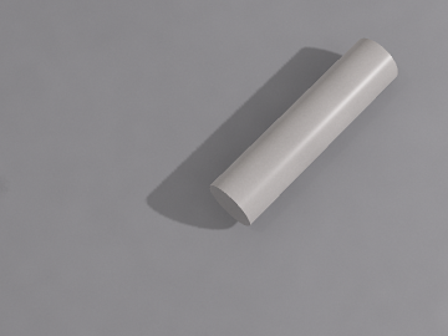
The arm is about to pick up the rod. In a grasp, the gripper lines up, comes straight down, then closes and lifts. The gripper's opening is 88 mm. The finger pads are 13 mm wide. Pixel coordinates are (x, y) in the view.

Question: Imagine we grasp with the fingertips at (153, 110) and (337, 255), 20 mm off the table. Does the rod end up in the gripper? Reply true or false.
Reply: false
